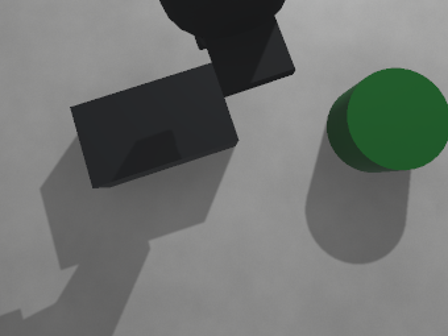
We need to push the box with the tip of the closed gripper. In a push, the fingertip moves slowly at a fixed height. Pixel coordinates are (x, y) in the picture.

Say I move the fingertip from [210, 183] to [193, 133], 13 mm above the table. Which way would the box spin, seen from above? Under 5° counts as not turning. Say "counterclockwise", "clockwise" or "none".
counterclockwise
